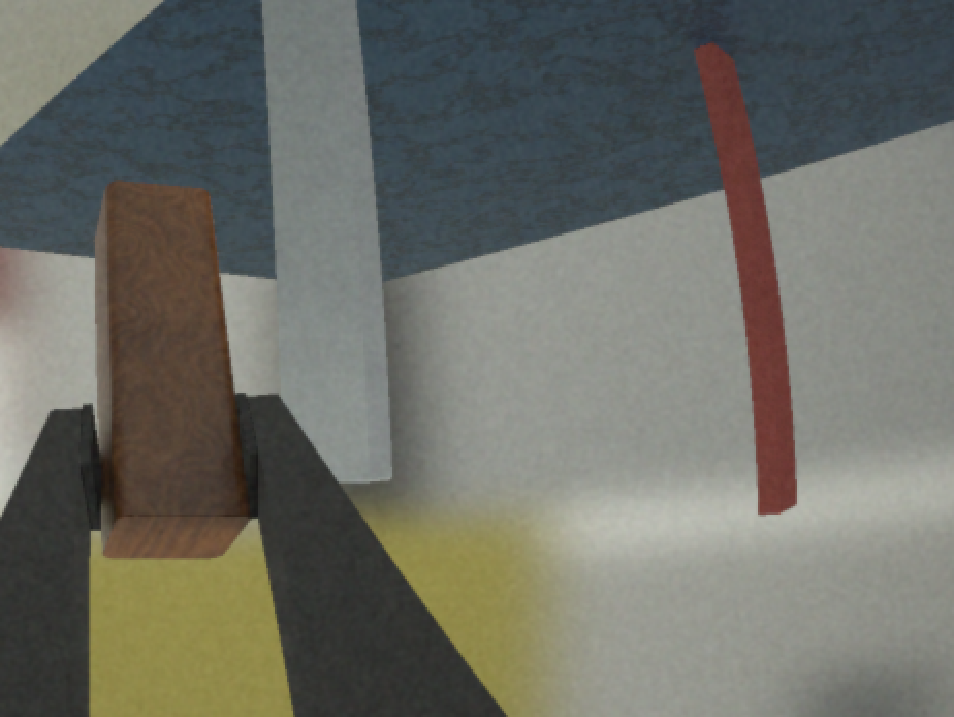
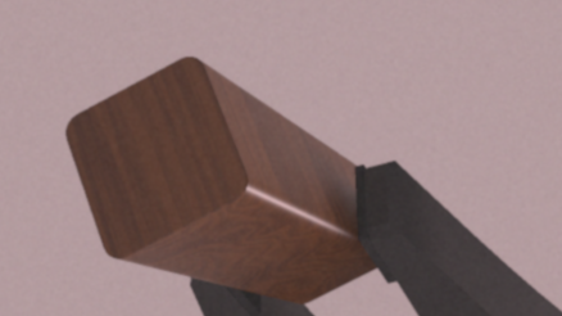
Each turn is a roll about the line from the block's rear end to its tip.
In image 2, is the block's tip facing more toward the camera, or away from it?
toward
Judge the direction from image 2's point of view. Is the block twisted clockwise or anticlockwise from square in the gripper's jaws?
anticlockwise
